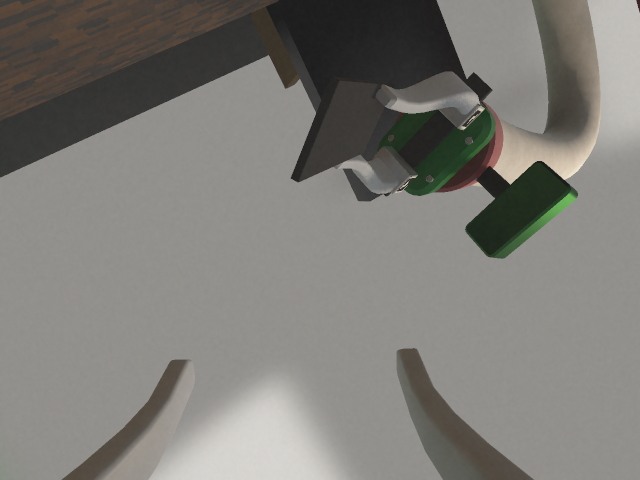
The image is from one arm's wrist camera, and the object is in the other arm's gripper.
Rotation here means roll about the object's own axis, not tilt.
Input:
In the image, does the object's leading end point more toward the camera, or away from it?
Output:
toward

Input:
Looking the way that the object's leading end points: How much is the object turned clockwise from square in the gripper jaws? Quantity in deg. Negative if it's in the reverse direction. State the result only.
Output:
17

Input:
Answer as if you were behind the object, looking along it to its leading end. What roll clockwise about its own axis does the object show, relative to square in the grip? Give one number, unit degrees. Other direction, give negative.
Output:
17

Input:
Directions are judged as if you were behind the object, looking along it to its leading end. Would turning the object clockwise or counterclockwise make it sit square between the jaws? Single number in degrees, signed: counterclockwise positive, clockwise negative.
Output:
17
